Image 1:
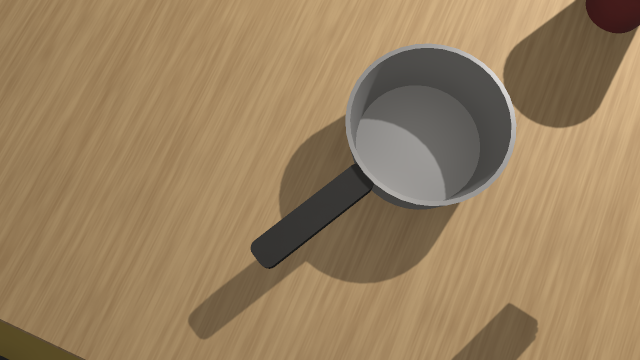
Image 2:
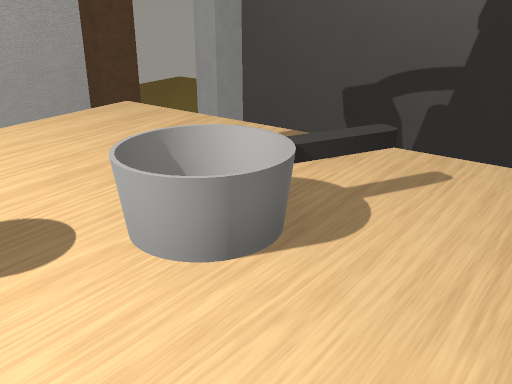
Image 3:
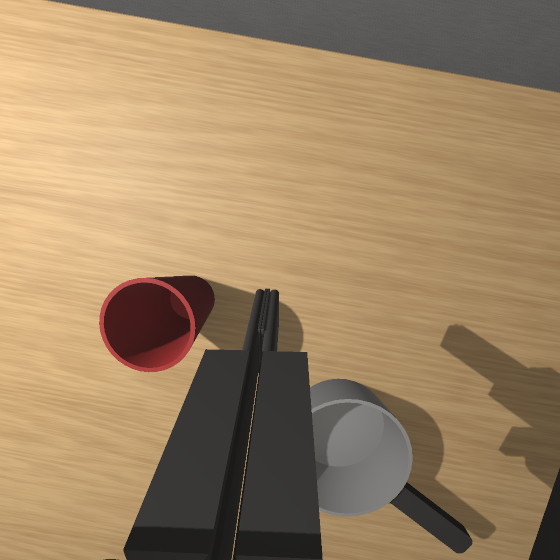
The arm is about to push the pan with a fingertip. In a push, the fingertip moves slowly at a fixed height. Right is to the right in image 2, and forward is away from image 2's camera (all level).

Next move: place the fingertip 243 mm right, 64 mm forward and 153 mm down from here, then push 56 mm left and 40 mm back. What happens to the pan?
It slides, and turns counterclockwise by about 15° (seen from above).
